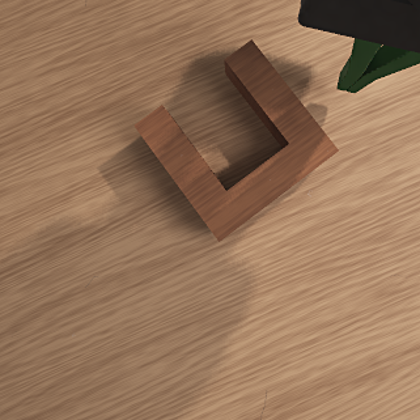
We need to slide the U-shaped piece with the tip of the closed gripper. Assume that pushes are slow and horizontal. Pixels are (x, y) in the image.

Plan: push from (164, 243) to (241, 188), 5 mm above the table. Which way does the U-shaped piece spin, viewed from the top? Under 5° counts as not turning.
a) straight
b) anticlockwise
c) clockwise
b
